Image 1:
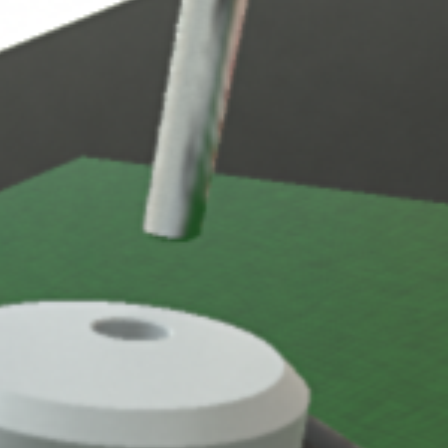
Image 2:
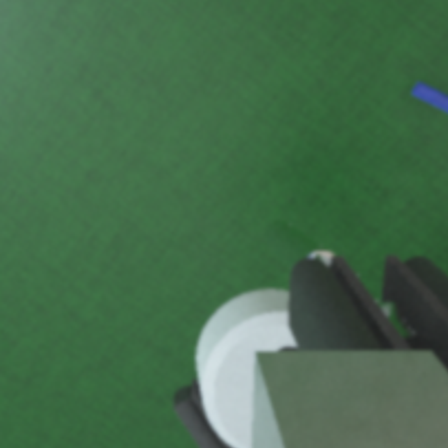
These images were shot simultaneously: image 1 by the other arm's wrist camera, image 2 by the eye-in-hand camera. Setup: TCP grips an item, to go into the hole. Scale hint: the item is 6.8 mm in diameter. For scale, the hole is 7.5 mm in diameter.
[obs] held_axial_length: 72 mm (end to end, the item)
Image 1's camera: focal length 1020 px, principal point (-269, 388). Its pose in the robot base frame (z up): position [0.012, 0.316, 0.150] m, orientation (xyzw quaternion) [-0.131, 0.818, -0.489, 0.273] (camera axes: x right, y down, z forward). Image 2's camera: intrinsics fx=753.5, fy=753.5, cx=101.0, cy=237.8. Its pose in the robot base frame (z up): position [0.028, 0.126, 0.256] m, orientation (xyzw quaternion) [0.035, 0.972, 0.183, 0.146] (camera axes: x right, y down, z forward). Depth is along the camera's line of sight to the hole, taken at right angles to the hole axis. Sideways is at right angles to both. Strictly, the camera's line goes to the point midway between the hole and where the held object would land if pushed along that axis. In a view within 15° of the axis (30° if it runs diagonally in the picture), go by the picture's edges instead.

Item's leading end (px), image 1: (170, 235)
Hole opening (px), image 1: (131, 328)
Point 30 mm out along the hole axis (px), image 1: (165, 21)
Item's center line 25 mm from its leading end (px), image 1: (209, 26)
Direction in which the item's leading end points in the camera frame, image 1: [-0.01, 0.92, 0.40]
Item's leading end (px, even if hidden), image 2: (278, 235)
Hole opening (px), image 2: (288, 362)
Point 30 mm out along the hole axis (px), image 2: (317, 418)
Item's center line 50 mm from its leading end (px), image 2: (355, 299)
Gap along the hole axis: 0.003 m
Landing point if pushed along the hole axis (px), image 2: (276, 232)
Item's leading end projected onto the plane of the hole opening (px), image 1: (167, 260)
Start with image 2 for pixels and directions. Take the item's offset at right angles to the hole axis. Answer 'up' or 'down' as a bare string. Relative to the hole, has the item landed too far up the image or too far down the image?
up
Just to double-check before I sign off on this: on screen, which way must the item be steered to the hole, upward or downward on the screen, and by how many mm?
Downward, 30 mm
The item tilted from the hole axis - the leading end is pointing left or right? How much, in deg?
Left, 3°
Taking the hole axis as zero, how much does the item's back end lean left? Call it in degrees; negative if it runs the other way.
-3
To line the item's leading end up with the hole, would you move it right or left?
Right
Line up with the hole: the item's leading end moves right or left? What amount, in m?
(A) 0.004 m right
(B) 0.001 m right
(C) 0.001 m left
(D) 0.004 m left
A
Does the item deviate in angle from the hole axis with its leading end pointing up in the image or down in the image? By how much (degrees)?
0°
